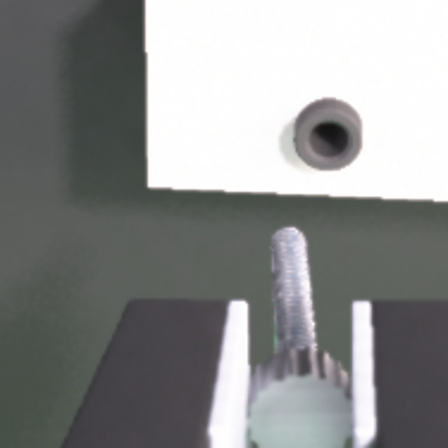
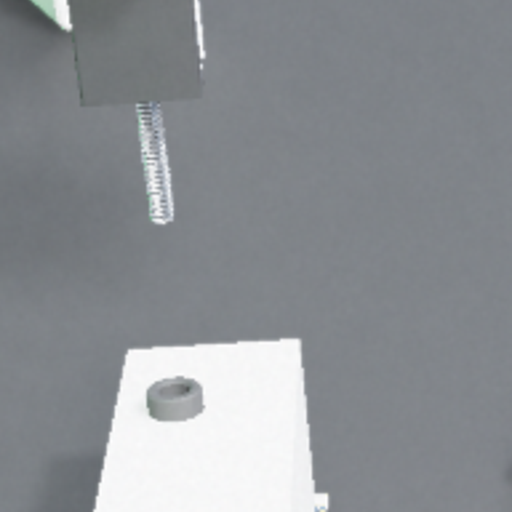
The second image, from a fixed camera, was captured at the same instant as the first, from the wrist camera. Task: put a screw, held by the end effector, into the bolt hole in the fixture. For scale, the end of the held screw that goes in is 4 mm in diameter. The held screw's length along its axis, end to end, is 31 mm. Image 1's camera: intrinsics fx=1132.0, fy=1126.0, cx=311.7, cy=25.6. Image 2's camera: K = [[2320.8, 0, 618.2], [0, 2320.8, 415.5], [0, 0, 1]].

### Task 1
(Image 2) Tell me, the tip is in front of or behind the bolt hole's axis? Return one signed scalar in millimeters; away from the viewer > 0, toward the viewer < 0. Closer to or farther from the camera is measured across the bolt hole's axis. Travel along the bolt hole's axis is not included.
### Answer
4.1
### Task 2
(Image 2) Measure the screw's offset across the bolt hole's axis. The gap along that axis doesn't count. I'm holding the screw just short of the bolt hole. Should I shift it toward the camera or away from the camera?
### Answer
I should shift it toward the camera.
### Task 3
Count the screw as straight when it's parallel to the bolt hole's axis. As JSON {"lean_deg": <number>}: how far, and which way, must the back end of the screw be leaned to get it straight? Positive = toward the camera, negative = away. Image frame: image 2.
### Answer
{"lean_deg": -5}
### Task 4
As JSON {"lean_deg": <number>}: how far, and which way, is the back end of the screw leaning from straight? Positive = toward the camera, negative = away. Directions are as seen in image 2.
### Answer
{"lean_deg": 5}
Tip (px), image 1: [288, 241]
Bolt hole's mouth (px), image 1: [328, 141]
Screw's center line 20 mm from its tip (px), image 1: [295, 346]
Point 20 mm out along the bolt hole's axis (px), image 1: [326, 211]
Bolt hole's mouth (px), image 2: [173, 387]
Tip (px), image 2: [162, 218]
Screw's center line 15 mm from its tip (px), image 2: [152, 137]
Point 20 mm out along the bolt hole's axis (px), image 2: [160, 281]
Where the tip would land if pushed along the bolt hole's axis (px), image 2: [181, 376]
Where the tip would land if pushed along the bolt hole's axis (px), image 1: [297, 133]
